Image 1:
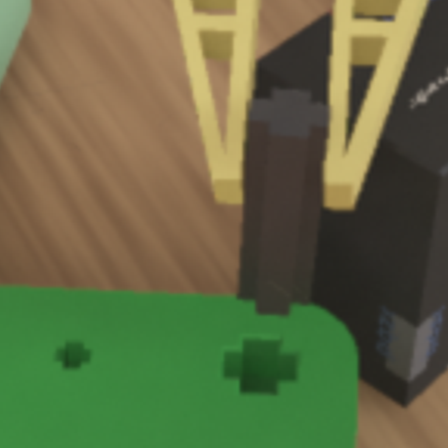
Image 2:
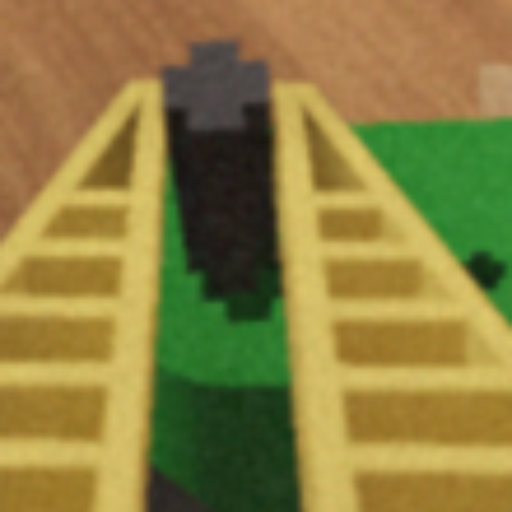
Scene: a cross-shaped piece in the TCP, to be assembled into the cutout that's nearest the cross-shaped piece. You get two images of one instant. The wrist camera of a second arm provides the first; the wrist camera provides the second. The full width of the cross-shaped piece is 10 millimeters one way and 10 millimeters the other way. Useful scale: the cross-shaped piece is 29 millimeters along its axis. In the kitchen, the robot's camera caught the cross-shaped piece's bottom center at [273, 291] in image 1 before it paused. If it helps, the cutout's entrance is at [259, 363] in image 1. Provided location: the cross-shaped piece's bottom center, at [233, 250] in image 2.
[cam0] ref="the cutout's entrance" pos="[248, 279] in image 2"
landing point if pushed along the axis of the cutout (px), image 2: [235, 310]
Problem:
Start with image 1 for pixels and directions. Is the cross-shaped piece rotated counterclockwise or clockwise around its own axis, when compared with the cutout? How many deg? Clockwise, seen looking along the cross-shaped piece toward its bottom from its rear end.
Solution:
0.2 deg clockwise
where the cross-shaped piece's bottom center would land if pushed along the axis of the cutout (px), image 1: [272, 343]
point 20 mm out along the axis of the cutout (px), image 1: [261, 265]
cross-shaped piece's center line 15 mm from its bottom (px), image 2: [224, 171]
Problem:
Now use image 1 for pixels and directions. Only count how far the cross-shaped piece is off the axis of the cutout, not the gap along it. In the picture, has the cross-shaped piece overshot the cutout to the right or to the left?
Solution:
It has overshot to the right.
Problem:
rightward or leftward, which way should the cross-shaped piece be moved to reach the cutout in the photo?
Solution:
leftward
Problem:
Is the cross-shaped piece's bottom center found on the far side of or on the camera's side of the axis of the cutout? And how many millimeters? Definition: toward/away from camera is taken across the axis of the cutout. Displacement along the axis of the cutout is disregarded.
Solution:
4.0 mm to the far side
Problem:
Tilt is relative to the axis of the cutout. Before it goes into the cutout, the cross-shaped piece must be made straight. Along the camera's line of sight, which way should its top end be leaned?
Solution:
Toward the camera
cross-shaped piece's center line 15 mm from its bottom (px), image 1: [281, 204]
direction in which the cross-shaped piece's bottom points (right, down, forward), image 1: [-0.07, 0.67, 0.74]
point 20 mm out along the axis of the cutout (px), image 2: [246, 164]
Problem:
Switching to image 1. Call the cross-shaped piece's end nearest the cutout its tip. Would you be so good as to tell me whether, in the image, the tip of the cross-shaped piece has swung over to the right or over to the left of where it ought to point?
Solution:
It has swung 2.7° over to the left.
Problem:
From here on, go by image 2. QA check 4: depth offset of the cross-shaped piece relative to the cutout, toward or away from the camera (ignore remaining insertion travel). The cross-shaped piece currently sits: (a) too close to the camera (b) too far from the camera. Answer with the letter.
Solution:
a
